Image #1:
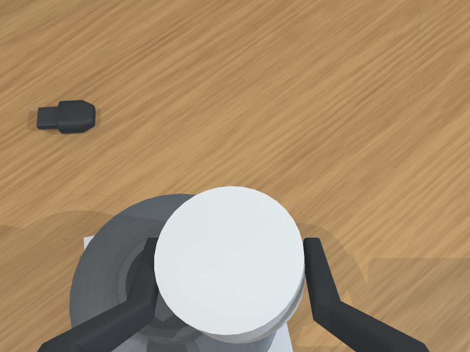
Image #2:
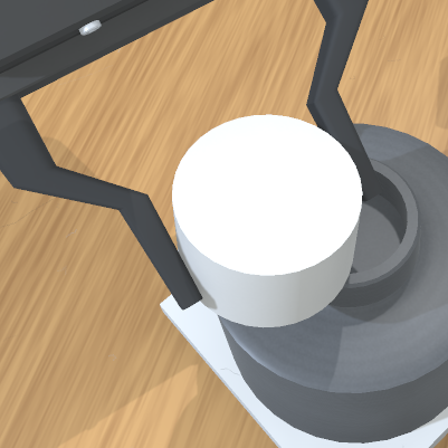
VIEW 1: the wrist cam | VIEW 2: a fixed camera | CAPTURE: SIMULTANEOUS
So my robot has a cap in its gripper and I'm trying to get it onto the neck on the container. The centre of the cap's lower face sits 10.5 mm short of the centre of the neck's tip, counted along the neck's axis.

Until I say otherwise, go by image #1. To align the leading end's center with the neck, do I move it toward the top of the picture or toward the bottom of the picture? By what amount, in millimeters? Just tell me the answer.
0 mm
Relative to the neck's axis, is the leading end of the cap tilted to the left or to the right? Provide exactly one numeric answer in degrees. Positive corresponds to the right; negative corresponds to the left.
7.9
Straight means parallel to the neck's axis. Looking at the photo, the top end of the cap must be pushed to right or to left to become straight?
right
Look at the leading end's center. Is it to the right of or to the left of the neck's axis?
Right
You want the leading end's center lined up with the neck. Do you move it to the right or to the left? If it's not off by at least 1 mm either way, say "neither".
Left
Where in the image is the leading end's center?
(238, 275)
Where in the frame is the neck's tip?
(171, 282)
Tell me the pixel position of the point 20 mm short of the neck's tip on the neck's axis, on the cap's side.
(164, 269)
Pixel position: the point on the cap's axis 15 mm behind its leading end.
(232, 264)
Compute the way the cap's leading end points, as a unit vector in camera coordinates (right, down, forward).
[0.14, 0.39, 0.91]
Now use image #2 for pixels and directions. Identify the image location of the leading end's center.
(266, 245)
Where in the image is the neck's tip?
(346, 216)
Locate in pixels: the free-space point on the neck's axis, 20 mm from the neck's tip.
(343, 179)
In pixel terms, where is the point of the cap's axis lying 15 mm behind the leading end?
(266, 213)
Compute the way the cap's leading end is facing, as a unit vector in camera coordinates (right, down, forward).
[-0.02, 0.67, 0.74]
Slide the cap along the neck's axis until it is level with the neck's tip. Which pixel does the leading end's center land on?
(270, 263)
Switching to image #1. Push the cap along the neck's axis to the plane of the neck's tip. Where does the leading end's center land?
(238, 281)
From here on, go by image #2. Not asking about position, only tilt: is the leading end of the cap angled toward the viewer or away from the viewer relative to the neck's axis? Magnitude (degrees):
3.6° toward
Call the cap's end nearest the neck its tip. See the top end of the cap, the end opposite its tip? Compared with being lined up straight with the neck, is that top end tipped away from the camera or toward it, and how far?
Away from the camera, 3.6 degrees.
